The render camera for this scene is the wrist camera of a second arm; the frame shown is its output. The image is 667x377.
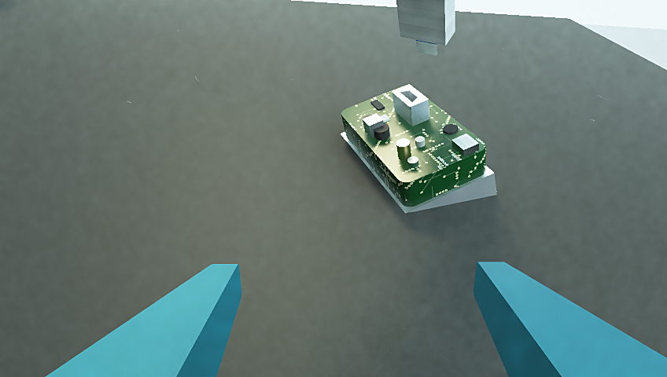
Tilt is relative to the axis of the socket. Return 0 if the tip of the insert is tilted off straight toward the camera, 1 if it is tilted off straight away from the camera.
1
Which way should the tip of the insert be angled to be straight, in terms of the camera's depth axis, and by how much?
Toward the camera, 13.2°
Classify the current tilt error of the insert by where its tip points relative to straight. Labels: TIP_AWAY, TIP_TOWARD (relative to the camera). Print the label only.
TIP_AWAY
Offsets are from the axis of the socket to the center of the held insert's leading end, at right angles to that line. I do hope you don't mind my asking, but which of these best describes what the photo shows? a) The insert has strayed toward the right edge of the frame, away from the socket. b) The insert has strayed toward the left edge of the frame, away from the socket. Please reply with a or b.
a
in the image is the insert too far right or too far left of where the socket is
too far right
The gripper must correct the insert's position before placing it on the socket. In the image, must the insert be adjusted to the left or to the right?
To the left
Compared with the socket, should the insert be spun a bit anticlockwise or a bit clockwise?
clockwise
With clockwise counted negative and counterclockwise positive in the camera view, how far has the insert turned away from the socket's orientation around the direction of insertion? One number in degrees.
+32.9°
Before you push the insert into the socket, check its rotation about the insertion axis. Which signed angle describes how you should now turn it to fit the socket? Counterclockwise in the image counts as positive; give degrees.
-32.9°
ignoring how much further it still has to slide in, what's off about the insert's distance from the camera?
it's too far
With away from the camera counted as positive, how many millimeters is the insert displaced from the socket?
13.7 mm
